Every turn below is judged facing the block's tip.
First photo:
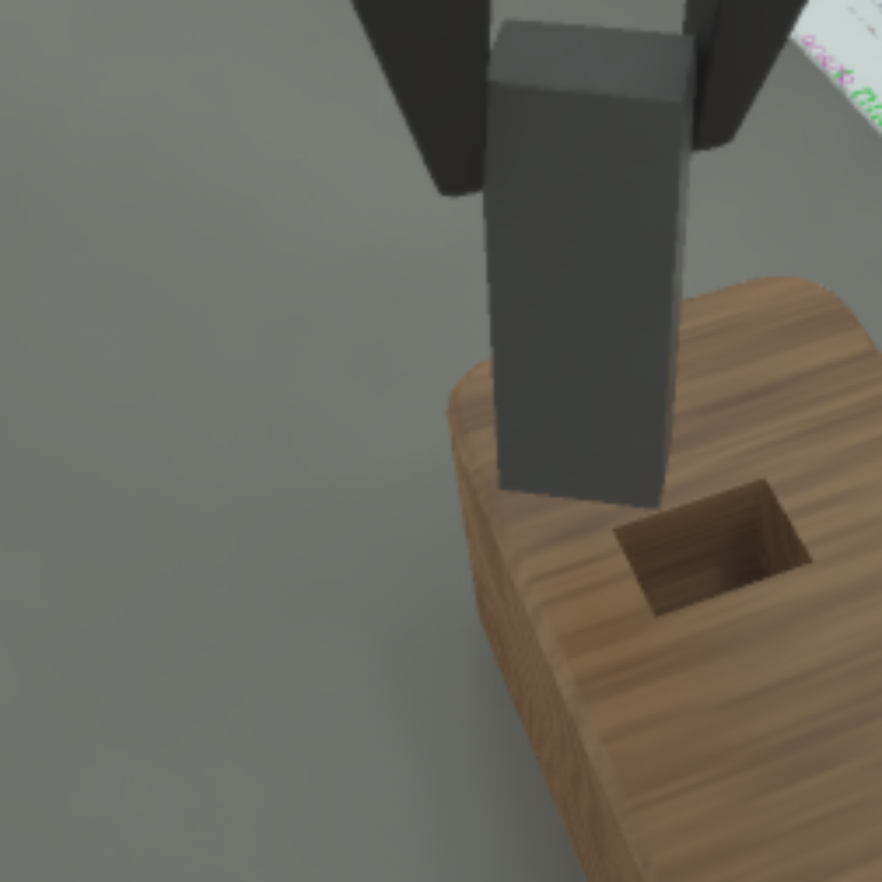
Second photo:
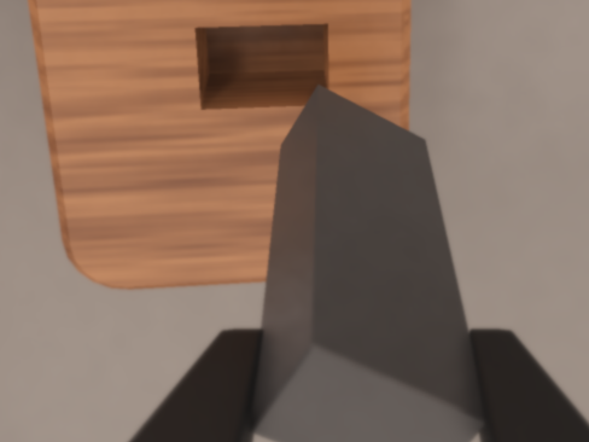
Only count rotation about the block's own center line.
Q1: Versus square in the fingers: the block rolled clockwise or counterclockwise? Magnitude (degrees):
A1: counterclockwise, 31°
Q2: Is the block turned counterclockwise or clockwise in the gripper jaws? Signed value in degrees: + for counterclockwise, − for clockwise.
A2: +31
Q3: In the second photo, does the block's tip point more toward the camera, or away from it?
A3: away
